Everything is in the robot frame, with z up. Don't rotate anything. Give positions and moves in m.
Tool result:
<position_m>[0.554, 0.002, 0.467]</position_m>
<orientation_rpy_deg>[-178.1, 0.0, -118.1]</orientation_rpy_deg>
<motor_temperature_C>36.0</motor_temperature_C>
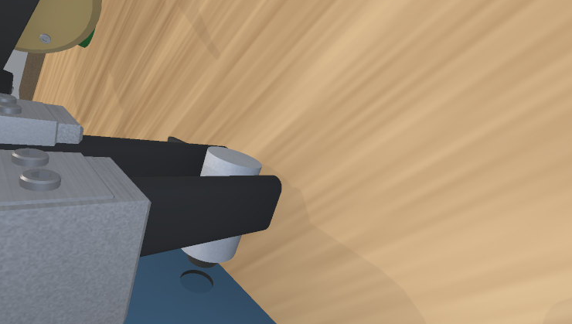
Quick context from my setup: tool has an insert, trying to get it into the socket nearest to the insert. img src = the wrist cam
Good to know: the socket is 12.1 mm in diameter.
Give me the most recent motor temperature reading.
36.0 C

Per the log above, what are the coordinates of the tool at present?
[0.554, 0.002, 0.467]
